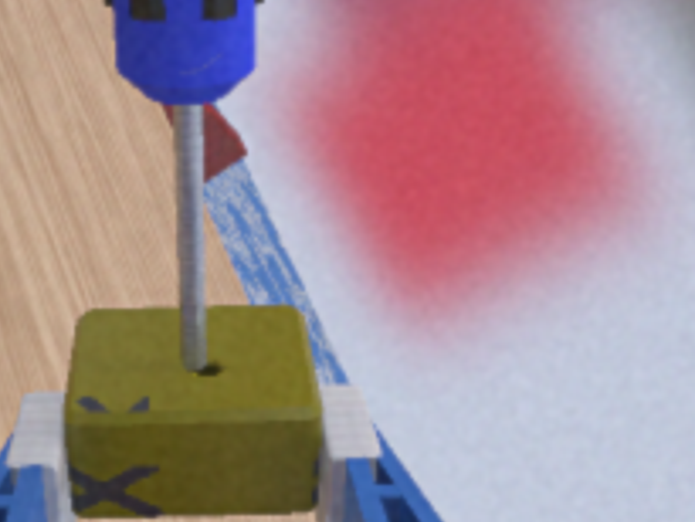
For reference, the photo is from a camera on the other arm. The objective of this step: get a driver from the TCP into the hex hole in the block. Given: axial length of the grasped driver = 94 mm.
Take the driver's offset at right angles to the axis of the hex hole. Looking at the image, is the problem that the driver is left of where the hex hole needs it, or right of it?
It's left of it.
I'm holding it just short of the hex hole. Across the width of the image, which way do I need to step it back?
To the right.
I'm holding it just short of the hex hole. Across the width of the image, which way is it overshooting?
To the left.
